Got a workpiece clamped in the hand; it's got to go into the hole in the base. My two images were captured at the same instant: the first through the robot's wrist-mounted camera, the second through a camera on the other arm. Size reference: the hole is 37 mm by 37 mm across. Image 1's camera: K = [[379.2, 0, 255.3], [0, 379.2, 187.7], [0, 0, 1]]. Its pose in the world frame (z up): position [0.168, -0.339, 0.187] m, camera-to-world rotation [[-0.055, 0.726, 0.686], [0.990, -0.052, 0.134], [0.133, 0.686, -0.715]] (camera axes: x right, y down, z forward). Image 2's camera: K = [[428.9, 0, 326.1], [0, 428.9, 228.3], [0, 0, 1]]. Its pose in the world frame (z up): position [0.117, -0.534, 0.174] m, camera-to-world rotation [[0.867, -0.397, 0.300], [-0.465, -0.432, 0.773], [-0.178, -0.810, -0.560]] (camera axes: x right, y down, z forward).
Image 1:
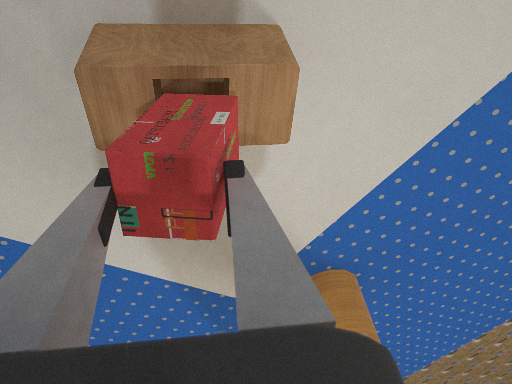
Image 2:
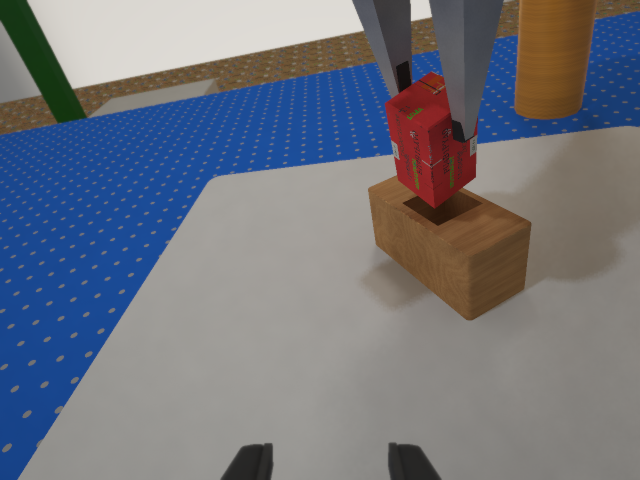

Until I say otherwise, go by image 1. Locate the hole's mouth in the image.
(193, 111)

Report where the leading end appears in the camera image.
(203, 129)

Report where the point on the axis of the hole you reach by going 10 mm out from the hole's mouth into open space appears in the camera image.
(194, 122)

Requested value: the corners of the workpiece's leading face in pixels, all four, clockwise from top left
(167, 94), (236, 97), (237, 160), (174, 157)

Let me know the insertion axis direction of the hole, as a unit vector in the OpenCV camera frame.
[-0.13, -0.69, 0.72]

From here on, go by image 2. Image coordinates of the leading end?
(435, 179)

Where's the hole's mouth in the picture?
(441, 203)

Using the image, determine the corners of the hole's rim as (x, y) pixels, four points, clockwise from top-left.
(401, 202), (444, 183), (483, 203), (437, 226)

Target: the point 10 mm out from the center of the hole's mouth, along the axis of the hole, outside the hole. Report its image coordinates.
(440, 190)

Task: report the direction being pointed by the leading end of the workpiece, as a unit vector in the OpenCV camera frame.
[0.25, 0.58, 0.78]

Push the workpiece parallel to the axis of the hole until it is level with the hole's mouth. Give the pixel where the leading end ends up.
(436, 200)

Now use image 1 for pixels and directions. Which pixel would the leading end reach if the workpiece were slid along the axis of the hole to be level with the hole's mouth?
(202, 111)

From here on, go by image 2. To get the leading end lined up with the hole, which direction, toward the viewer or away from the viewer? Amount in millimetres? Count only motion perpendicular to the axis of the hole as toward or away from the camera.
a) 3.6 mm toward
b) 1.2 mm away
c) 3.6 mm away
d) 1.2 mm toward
a

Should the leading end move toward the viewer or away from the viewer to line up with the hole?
Toward

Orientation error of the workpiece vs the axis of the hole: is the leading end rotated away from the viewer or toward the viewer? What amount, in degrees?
Away, 18.7 deg

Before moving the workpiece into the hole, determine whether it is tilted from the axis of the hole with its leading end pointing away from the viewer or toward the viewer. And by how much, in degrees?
Away, 18.7 deg

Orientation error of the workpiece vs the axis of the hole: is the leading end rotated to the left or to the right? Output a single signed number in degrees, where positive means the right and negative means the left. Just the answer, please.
1.0

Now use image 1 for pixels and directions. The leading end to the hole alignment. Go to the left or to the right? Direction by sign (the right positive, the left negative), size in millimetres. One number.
-4.6
